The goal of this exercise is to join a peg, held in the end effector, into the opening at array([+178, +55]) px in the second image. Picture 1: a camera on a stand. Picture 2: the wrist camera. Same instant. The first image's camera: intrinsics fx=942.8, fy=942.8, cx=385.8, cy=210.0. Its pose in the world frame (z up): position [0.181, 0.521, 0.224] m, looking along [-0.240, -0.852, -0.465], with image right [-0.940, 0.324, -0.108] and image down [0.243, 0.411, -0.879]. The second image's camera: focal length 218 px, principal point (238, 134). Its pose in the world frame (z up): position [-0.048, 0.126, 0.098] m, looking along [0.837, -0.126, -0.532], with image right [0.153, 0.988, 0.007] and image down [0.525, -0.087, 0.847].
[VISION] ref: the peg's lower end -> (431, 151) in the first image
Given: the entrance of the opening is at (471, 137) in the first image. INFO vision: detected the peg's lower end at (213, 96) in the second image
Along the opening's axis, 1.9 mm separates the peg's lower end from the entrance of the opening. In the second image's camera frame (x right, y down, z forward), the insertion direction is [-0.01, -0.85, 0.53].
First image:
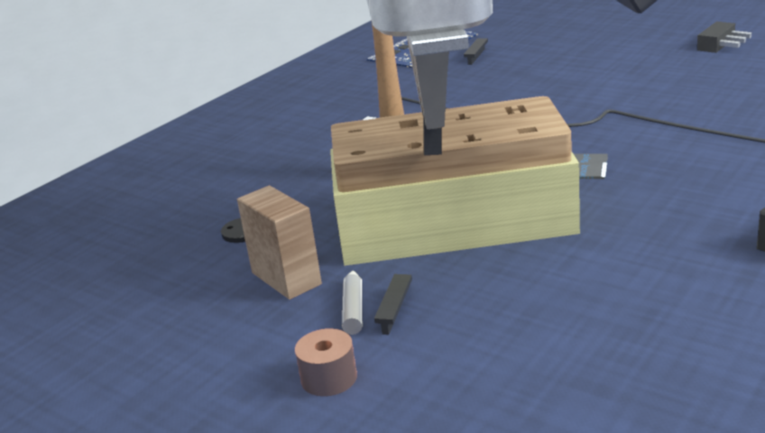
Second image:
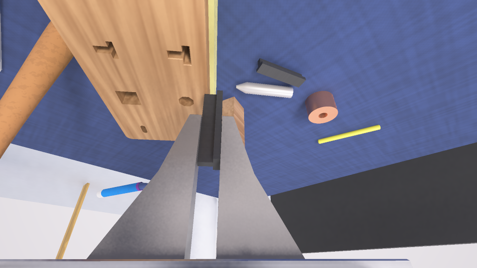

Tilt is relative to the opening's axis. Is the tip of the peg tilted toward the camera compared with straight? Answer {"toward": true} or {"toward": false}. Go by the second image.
{"toward": false}
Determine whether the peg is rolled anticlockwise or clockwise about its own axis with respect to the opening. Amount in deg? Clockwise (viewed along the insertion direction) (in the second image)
0.0 degrees
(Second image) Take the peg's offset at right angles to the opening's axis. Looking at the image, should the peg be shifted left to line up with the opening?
Yes
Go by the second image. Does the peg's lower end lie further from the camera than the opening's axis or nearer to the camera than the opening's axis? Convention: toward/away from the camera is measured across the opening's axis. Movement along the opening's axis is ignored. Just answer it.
Further
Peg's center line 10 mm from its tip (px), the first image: (431, 133)
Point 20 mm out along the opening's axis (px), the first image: (468, 102)
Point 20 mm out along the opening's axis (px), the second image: (171, 89)
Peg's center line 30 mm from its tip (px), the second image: (210, 144)
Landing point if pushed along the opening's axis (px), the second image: (213, 94)
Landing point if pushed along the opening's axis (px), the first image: (432, 154)
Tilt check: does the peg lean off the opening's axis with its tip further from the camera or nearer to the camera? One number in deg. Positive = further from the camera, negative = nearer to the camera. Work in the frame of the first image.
-0.3
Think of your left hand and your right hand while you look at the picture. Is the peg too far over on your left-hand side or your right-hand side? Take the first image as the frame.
It's too far over on the left-hand side.
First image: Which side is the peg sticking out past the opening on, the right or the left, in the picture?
left
